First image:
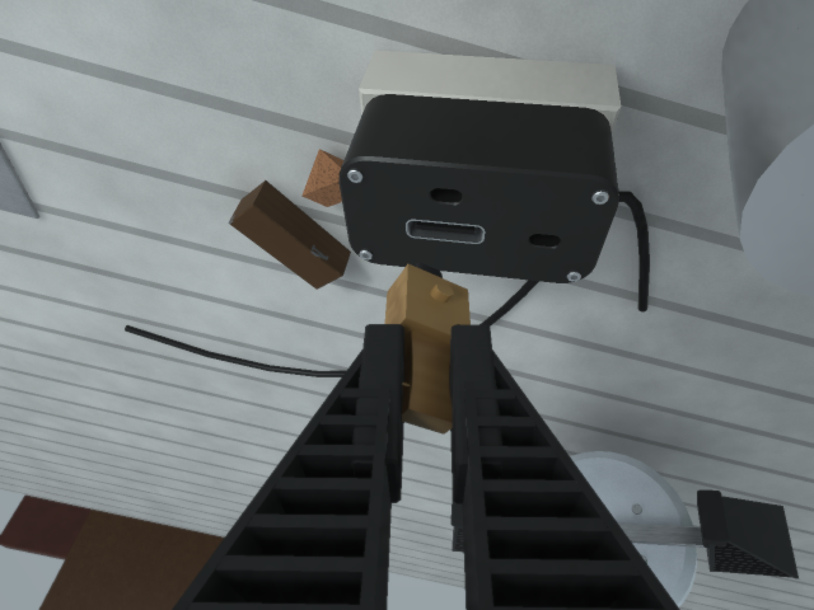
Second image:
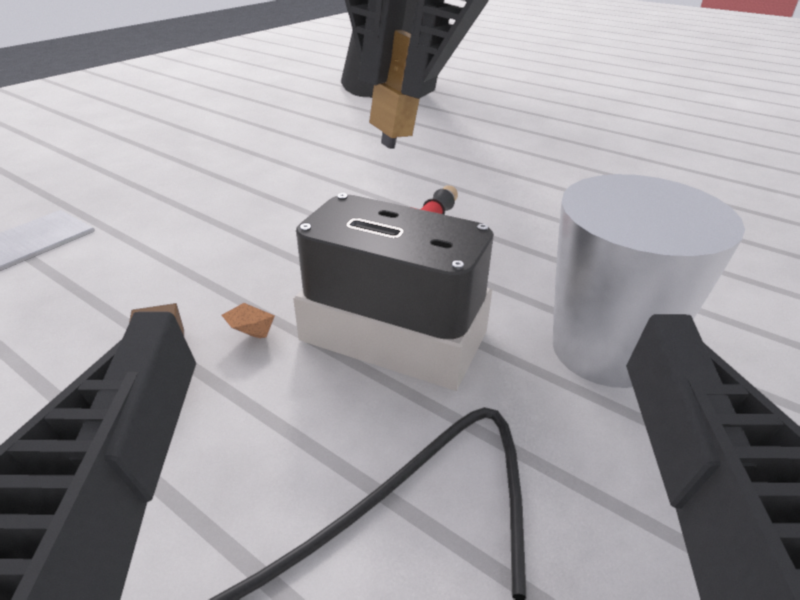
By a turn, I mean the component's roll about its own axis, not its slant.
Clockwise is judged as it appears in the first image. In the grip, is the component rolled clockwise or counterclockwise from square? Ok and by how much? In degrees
Clockwise, 30 degrees
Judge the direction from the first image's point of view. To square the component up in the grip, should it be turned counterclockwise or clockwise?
Counterclockwise
